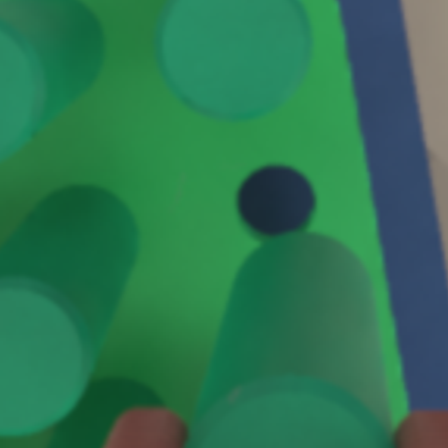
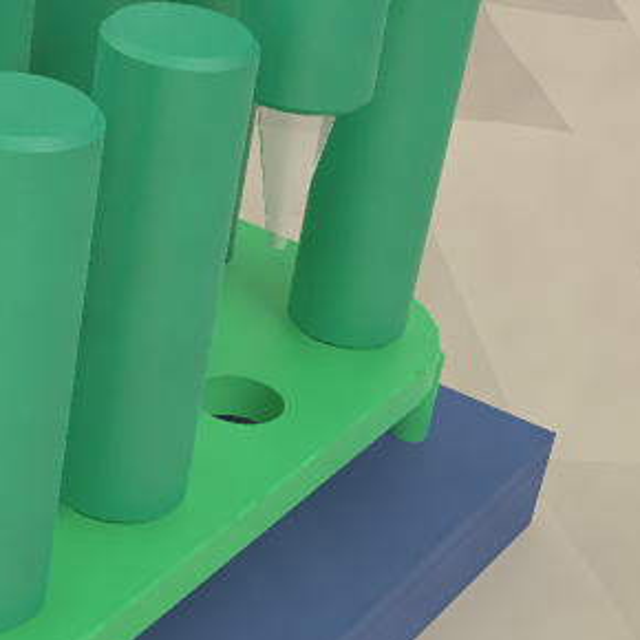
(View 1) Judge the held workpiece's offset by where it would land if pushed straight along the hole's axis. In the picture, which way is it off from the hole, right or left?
right

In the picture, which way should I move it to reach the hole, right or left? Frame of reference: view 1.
left

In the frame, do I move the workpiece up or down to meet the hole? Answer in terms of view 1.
up

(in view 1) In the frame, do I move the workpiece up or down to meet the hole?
up

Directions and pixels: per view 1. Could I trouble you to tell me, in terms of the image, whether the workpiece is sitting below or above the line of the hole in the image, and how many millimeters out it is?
Below, 3.2 mm

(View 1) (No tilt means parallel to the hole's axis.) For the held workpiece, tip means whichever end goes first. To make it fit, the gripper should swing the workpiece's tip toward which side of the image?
Left
